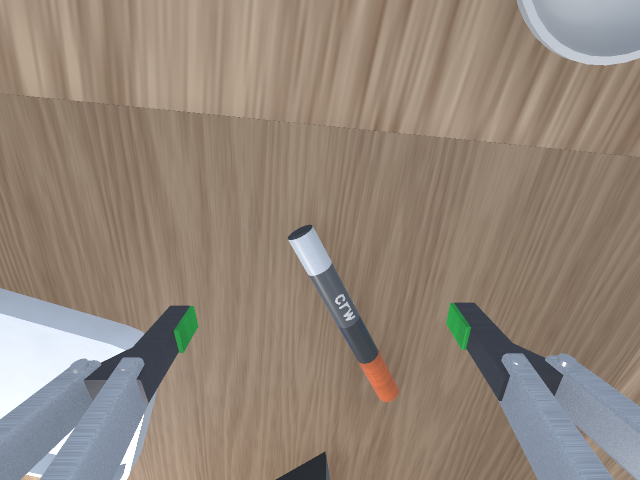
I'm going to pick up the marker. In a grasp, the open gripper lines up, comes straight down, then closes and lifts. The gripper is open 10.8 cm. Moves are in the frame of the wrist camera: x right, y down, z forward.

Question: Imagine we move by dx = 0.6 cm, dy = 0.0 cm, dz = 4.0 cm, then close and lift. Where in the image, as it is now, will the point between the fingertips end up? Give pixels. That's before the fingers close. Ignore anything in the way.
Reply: (331, 297)

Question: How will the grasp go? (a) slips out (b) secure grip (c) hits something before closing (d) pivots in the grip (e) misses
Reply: e

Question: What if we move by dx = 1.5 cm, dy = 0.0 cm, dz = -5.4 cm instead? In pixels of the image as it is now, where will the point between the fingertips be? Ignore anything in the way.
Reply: (384, 369)

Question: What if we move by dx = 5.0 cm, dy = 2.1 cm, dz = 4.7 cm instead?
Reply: (405, 329)

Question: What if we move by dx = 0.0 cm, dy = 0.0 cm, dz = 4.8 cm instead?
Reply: (321, 294)

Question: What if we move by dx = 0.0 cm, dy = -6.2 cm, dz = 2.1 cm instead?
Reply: (321, 179)

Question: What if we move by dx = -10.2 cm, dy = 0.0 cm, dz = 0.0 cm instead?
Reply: (84, 314)

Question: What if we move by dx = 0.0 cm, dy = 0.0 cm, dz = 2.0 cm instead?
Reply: (321, 304)

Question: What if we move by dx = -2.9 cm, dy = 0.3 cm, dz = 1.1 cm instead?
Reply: (258, 314)
